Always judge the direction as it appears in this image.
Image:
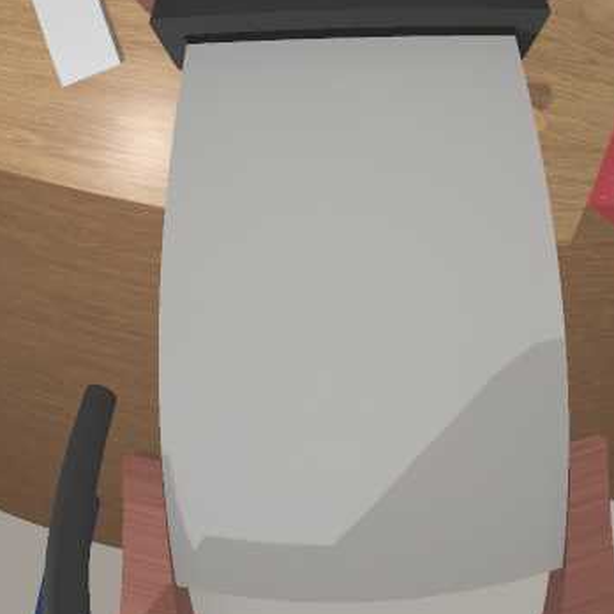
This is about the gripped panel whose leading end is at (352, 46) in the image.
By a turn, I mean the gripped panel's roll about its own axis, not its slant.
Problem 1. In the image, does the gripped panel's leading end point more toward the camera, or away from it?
away
